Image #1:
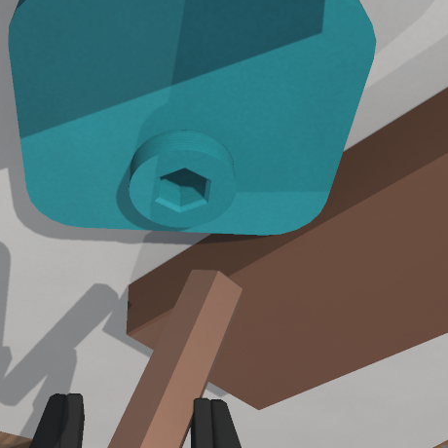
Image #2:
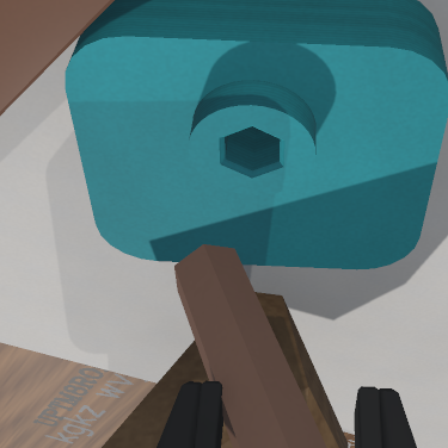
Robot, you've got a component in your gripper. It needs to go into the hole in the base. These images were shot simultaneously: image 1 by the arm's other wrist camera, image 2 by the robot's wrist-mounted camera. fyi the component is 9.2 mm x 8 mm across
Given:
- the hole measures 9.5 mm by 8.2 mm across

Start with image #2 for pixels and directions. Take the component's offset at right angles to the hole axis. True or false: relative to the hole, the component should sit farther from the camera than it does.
False
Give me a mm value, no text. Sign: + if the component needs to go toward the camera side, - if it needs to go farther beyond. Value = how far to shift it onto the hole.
1
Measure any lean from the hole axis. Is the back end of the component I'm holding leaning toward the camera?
Yes.
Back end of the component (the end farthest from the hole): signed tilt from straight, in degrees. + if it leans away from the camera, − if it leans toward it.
-10°
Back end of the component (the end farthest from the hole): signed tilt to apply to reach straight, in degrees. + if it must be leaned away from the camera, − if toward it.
10°
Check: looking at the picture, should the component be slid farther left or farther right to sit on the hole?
Farther right
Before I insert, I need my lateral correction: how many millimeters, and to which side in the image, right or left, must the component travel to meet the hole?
5 mm, right
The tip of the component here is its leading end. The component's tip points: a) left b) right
a
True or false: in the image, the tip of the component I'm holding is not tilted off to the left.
False
